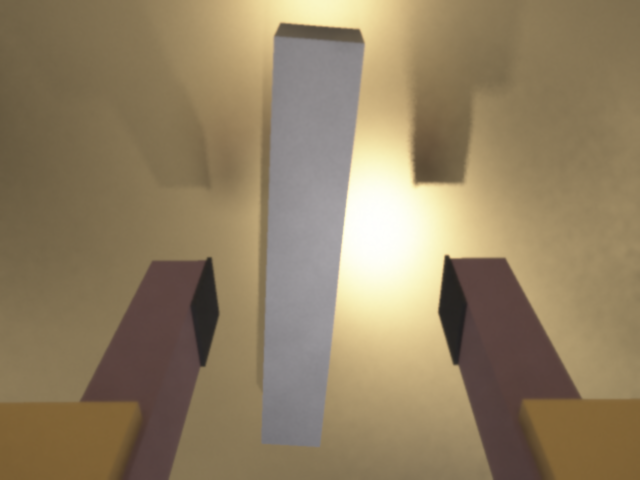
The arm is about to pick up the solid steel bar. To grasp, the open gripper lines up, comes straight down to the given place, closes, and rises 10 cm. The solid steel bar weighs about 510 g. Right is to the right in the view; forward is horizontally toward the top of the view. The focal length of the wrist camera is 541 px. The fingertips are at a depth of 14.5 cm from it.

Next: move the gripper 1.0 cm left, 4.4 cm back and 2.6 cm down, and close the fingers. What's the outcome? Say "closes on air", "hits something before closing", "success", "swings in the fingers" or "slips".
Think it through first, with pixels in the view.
Open fingertips: (213, 346) and (385, 345)
Their height above the table: 1.0 cm
Way in: clear.
The fingers overlap it by 1.1 cm from their tips.
Width at the pads: 2.2 cm
Once gripped, the pads press on it head-on.
Weight: about 510 g
Center of mass: (303, 267), 3.3 cm horizontally from the middle of where it's gripped
The pads can hold that.
Answer: success

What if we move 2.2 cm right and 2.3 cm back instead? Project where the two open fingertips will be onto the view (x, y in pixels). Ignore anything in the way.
(300, 352) and (508, 351)
